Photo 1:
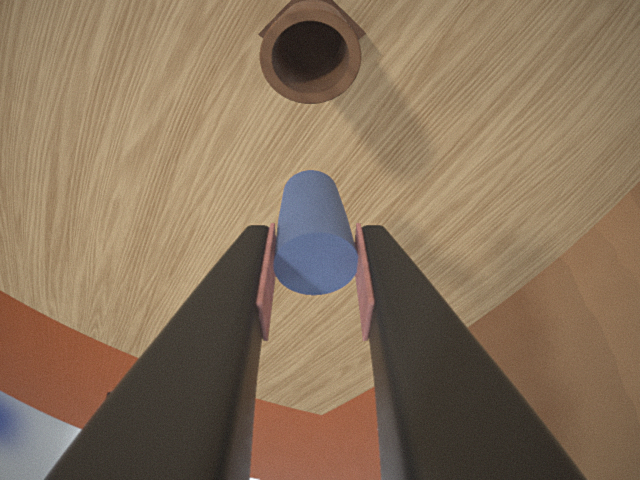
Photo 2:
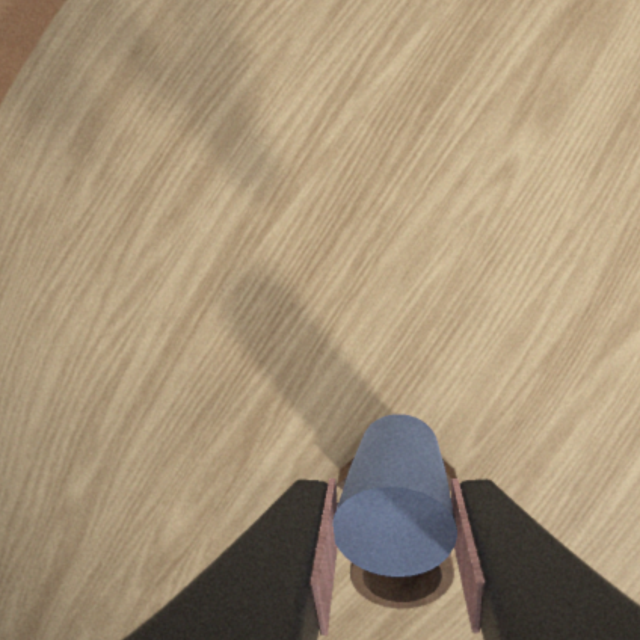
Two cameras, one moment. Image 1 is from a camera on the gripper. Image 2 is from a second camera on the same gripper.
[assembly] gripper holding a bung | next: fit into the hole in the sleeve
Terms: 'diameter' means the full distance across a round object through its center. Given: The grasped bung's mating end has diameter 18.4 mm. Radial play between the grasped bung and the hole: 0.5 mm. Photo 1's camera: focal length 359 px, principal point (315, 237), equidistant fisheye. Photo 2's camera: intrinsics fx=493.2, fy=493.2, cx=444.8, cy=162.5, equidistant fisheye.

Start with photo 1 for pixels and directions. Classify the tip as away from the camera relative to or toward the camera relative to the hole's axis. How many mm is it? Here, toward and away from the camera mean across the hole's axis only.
39.8 mm away

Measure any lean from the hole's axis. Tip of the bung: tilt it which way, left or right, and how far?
3° to the right

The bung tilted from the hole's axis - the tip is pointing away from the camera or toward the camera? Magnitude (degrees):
2° away

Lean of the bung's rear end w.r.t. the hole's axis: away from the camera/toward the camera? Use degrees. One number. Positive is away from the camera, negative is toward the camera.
-2
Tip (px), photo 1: (310, 194)
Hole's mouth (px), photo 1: (310, 57)
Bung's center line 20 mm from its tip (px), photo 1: (313, 236)
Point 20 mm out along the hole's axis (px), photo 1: (309, 78)
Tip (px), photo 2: (399, 446)
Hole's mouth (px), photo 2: (402, 576)
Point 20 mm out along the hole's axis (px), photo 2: (405, 631)
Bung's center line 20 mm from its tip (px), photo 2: (396, 497)
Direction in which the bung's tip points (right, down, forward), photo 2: [-0.05, 0.08, 1.00]
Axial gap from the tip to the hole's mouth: 1.8 mm
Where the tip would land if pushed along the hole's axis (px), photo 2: (399, 443)
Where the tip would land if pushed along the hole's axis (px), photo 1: (310, 190)
